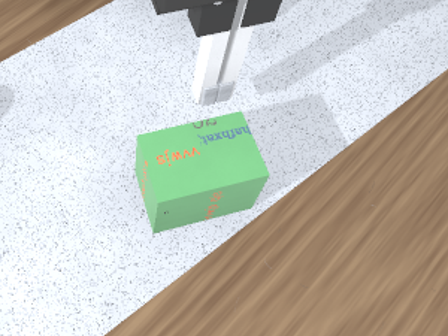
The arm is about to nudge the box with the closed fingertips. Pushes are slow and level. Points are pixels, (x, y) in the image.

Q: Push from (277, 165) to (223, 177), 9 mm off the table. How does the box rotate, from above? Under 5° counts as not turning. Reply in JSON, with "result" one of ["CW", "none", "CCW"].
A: {"result": "none"}
